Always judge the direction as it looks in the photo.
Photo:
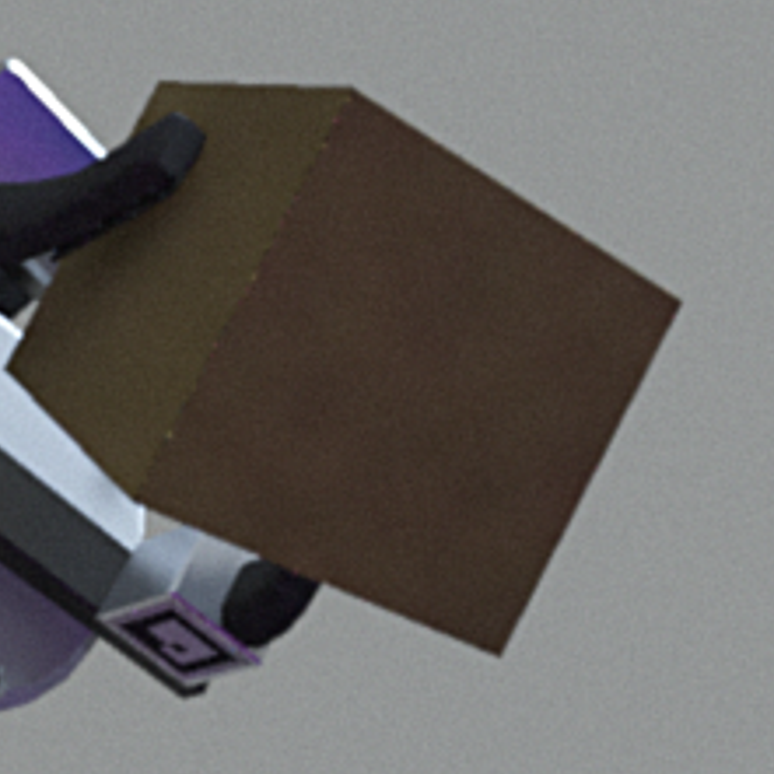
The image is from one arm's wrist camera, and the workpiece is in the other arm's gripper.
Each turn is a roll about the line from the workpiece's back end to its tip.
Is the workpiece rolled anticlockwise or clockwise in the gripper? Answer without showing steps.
Anticlockwise
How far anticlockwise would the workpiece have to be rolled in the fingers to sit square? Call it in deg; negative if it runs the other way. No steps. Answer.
-16
